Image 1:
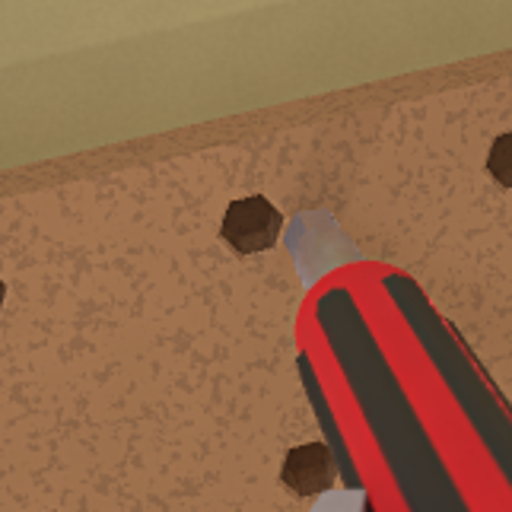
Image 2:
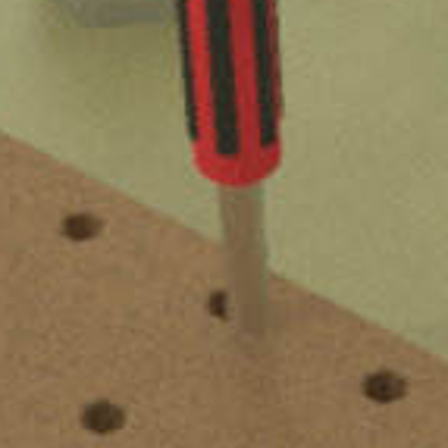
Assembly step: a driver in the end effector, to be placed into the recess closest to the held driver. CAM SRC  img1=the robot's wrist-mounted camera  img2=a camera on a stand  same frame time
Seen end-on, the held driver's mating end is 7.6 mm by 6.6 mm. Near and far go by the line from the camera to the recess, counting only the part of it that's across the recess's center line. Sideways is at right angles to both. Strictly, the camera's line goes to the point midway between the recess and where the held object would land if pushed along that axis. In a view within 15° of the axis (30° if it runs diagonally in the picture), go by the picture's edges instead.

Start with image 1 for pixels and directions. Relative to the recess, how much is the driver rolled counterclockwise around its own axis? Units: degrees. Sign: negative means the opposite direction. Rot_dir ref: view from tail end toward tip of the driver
-9
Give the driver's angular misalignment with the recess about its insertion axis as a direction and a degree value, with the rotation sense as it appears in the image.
clockwise 9 deg
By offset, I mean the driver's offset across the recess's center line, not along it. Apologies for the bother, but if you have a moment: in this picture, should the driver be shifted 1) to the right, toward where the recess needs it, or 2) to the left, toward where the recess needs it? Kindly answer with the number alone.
2
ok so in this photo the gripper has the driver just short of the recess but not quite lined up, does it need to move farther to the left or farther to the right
farther to the left
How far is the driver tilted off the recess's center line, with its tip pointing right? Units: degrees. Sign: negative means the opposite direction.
0
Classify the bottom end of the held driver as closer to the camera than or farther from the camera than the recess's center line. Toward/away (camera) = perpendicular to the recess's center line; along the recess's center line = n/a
farther
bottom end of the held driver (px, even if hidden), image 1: (313, 234)
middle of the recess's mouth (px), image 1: (252, 226)
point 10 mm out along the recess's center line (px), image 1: (262, 247)
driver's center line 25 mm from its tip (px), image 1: (346, 294)
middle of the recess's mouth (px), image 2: (228, 302)
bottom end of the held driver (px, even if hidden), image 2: (249, 316)
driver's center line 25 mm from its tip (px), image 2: (241, 210)
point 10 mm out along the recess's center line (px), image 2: (224, 260)
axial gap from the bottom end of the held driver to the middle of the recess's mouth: 2.2 mm
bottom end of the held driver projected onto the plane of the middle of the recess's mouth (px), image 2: (250, 325)
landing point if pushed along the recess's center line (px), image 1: (310, 230)
